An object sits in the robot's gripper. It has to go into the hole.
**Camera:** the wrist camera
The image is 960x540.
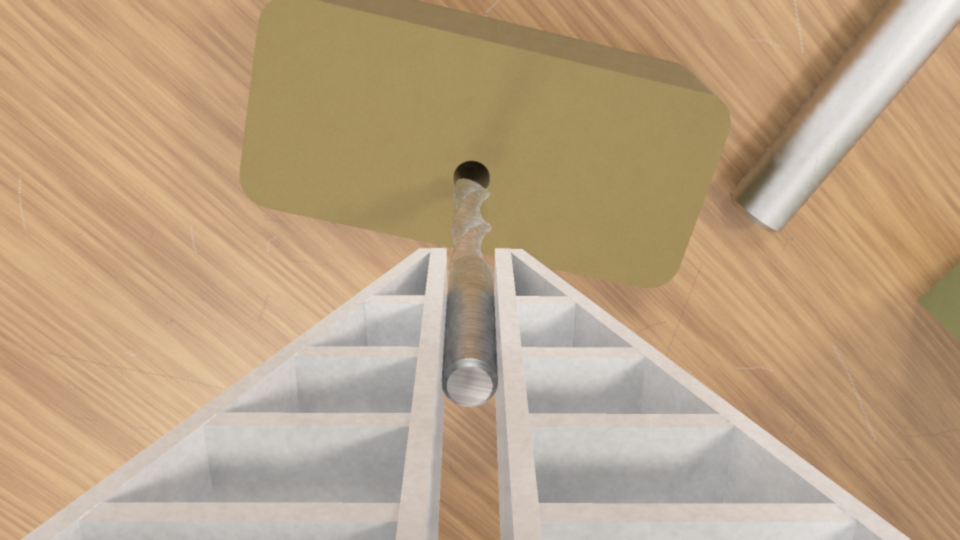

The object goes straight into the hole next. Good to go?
Yes. It's lined up and straight, so slide it straight in.
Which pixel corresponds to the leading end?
x=472, y=189
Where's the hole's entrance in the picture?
x=471, y=178
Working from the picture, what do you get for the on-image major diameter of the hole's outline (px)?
37 px
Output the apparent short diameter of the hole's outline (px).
35 px
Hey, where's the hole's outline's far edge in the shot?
x=471, y=195
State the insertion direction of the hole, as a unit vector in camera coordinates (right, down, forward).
[-0.01, -0.42, 0.91]
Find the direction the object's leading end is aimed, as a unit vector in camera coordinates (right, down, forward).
[0.00, -0.42, 0.91]
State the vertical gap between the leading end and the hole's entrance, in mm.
6.5 mm
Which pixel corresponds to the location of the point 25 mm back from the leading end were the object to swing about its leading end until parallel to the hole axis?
x=472, y=238
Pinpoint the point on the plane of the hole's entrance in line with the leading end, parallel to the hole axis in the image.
x=472, y=178
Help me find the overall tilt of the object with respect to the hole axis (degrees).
0°
